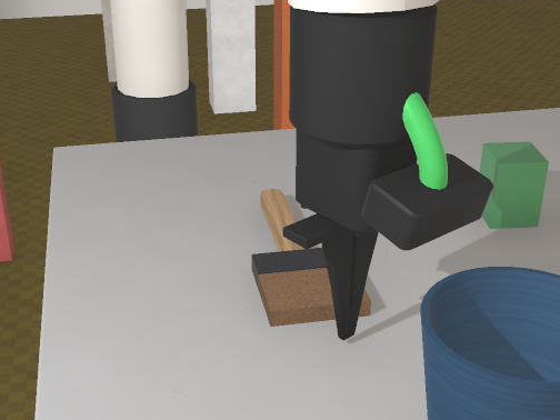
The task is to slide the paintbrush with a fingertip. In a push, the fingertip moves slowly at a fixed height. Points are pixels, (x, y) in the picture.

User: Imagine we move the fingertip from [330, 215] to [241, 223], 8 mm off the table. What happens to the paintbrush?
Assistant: It slides, and turns counterclockwise by about 25° (seen from above).

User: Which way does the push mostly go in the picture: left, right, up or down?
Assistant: left
